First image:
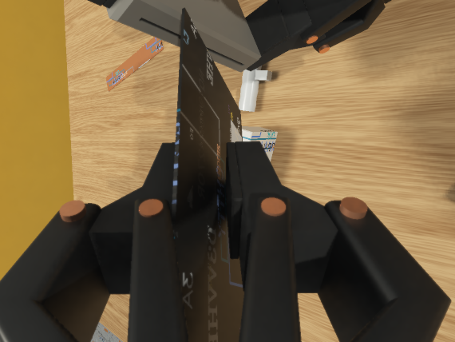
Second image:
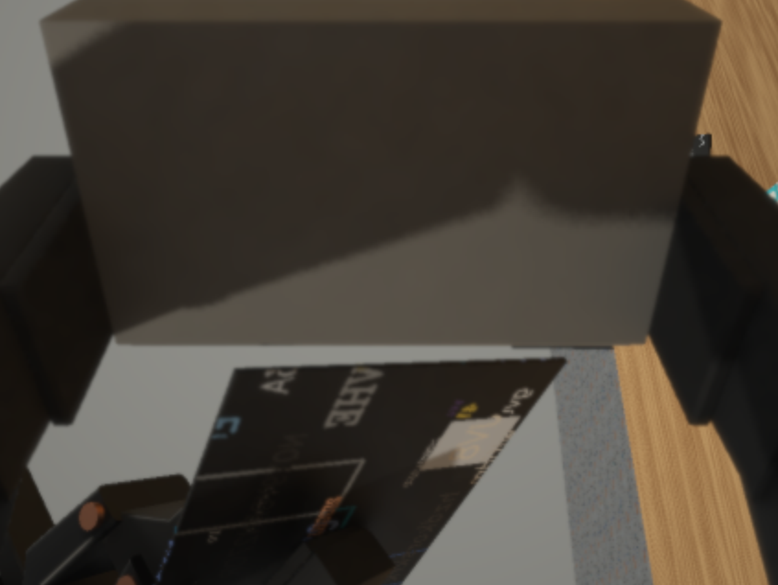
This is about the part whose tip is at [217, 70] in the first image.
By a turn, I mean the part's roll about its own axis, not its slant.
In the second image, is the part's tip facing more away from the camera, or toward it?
toward
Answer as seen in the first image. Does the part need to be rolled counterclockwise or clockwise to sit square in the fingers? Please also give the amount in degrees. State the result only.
22 degrees clockwise
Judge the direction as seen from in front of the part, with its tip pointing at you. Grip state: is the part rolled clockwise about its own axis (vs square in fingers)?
yes
